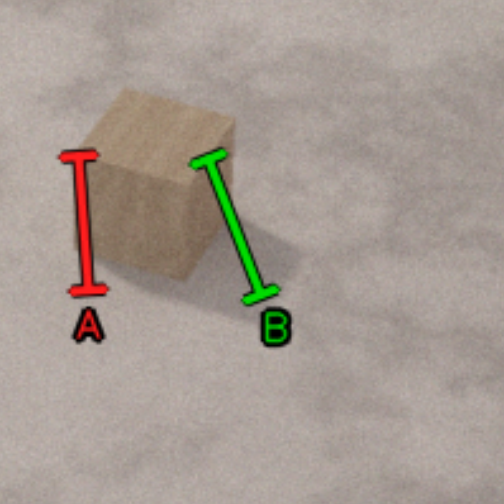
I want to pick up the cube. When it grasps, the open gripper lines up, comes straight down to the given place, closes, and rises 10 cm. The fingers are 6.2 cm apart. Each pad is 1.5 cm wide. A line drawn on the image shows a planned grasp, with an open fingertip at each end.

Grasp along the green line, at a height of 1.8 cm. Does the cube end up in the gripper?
No
